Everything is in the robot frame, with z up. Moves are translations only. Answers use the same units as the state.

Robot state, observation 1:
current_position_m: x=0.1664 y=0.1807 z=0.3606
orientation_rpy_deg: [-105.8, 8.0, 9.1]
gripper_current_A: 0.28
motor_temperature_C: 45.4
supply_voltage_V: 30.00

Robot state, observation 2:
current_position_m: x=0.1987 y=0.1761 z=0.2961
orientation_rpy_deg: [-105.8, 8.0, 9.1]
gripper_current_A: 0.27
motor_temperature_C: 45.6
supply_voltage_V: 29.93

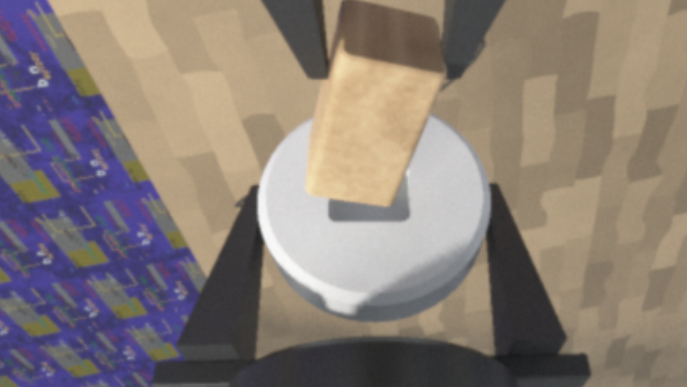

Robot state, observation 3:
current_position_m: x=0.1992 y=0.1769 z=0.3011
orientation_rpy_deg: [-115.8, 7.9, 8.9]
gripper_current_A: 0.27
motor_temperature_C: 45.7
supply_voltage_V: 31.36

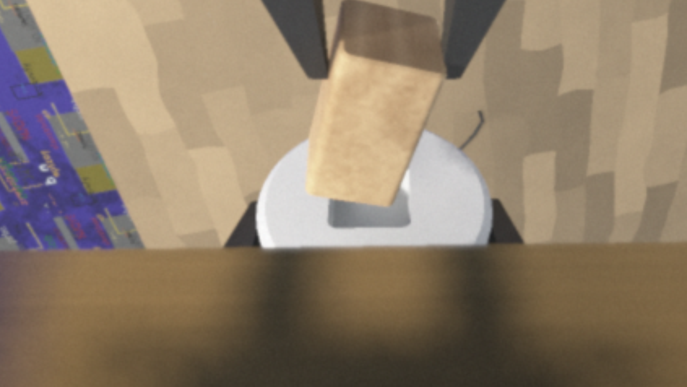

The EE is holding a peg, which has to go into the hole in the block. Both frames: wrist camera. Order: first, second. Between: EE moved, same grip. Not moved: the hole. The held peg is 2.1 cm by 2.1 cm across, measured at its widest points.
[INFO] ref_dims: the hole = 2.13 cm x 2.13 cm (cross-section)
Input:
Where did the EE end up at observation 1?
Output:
x=0.1664 y=0.1807 z=0.3606
